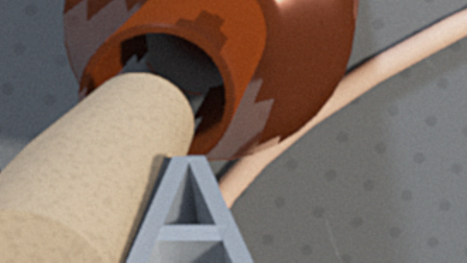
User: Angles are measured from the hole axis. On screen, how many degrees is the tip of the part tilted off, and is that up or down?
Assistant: 8°, up
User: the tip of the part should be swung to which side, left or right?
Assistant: left
